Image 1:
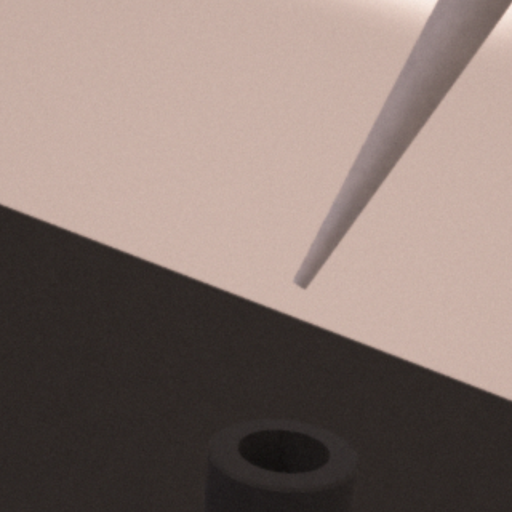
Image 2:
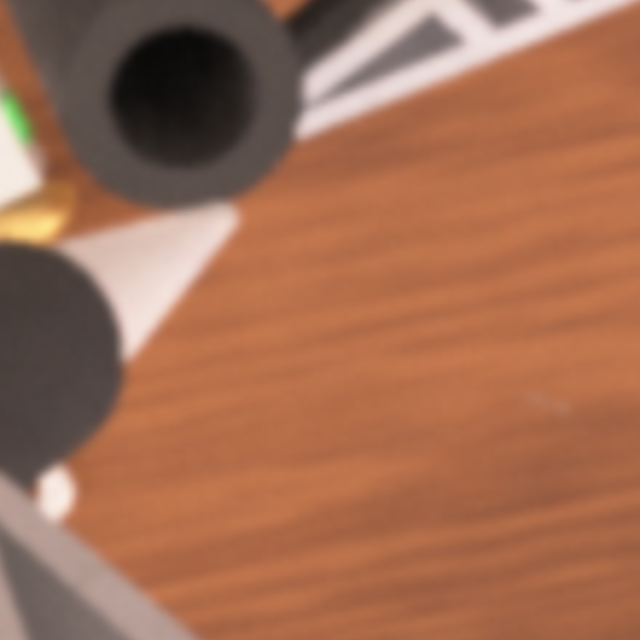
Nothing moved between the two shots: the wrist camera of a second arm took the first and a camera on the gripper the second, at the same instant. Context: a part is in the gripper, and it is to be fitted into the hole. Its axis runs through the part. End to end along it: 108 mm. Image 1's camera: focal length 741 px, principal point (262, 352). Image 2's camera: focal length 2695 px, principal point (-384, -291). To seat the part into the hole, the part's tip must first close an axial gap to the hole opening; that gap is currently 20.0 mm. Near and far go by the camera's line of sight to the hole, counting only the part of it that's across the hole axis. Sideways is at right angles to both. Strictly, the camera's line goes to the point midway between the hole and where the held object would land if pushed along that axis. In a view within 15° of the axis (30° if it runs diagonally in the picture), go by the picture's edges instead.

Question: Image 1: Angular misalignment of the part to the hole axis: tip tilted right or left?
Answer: left

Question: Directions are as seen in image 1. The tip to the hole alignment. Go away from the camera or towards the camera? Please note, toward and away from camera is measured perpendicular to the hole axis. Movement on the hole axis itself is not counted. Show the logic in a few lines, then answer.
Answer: Image 1: tip at (299, 285), hole at (283, 450)
Image 2: tip at (223, 216), hole at (183, 97)
Let g be the gap along the axis, d the offset away from image 1's camera, and s the offset to the right in image 1
s ≈ -0.2 mm
In image 1 it looks 18.6 mm out along the axis: 0.89 g + 0.45 d = 18.6
In image 2 it looks -1.8 mm across the axis (right is positive): -0.97 d - 0.23 s = -1.8
Solving: g = 19.9 mm, d = 1.9 mm
=> towards

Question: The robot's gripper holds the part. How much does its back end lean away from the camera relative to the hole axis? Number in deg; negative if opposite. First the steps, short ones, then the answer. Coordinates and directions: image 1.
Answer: If it were straight, the part would be seen about 76° from end-on
It's seen about 85° from end-on
Its back end leans 85 - 76 = 9° away from the camera, so its tip points towards the camera
=> 9

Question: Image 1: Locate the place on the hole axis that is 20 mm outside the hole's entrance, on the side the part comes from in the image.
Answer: (300, 289)

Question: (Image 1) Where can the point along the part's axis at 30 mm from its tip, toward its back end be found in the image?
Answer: (447, 44)

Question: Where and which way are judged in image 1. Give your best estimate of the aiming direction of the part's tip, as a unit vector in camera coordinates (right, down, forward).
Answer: [-0.51, 0.84, 0.19]

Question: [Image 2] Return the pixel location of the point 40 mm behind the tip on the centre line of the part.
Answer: (67, 316)

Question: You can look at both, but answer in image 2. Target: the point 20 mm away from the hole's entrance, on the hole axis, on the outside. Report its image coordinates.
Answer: (242, 195)

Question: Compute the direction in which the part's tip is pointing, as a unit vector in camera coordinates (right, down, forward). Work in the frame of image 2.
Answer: [0.41, 0.04, 0.91]

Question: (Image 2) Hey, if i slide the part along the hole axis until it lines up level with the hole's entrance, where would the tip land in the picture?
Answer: (166, 116)

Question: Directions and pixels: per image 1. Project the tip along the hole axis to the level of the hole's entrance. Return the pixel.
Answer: (282, 443)
